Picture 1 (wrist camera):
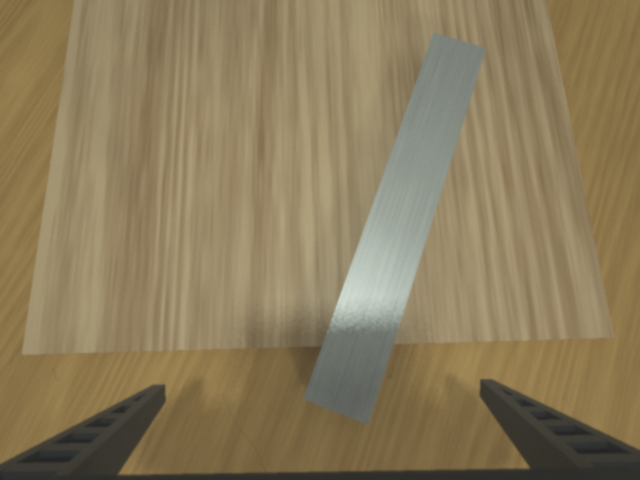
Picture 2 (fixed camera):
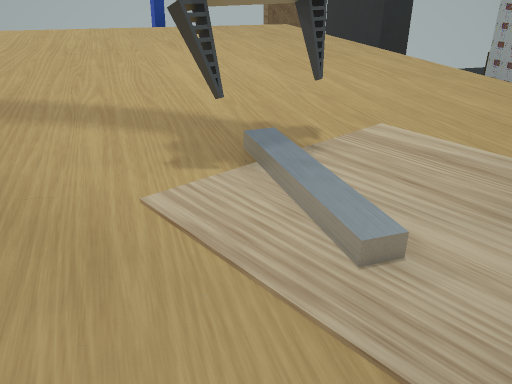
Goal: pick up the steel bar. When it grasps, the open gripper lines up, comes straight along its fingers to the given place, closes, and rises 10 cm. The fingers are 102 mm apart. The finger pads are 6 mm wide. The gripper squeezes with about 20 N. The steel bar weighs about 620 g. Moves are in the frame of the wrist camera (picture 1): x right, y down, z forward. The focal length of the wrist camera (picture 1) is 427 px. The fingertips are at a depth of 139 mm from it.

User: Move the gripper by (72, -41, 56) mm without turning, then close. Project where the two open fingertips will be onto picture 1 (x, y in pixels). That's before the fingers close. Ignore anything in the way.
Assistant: (367, 259) and (591, 255)

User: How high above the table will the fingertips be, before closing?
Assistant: 7 mm

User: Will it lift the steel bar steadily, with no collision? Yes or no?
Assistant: No
